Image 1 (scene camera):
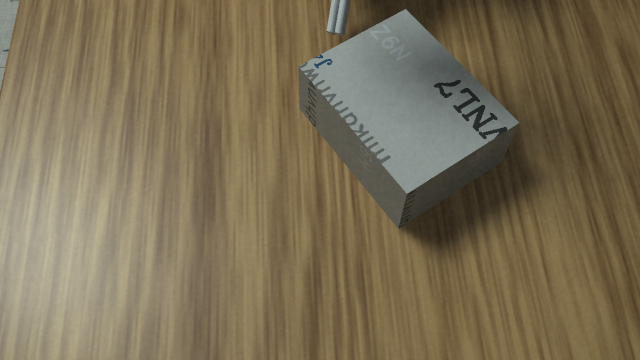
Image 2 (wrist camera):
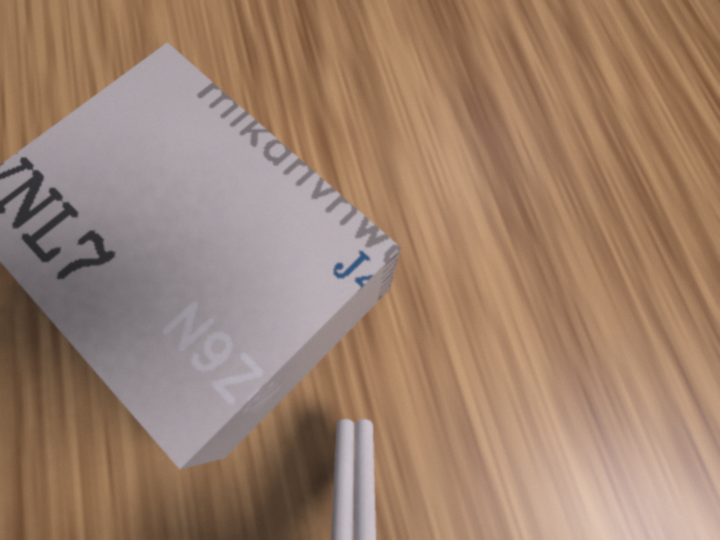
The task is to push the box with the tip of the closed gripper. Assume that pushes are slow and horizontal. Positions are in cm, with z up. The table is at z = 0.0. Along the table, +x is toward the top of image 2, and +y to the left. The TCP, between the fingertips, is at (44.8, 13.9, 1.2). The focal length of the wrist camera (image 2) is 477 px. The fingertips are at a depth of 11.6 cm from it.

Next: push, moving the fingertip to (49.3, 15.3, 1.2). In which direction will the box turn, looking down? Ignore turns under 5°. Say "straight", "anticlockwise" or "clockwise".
anticlockwise

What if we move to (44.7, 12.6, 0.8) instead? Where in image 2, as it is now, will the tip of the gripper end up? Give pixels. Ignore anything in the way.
(407, 444)
